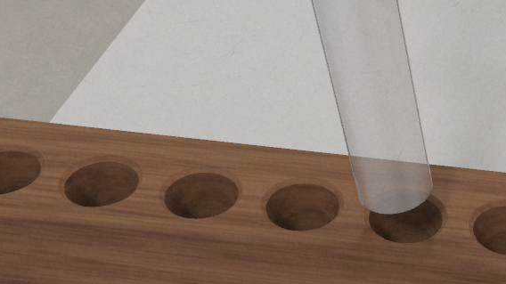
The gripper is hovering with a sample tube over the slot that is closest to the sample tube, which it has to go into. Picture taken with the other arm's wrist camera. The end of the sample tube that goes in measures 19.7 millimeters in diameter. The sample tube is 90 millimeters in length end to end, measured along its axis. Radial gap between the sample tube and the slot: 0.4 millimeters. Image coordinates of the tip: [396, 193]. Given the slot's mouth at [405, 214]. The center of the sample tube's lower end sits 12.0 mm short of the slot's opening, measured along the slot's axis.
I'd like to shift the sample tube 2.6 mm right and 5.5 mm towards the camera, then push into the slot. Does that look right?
Not yet. That move goes the wrong way. Tilt the sample tube's top 11.0° right and 4.7° towards the camera, pivoting on its tip. Shift the sample tube 2.6 mm right and 5.5 mm away from the camera. Then guide it straight in.
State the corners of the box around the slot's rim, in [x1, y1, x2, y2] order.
[368, 191, 442, 239]
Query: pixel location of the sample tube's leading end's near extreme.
[395, 213]
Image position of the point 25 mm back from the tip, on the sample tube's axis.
[378, 112]
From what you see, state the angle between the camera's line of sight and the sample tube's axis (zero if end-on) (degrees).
55.8
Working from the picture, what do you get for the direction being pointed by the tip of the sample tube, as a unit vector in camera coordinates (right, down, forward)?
[0.16, 0.78, 0.60]
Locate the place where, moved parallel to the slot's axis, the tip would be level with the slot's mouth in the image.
[395, 227]
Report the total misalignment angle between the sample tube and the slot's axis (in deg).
12.0
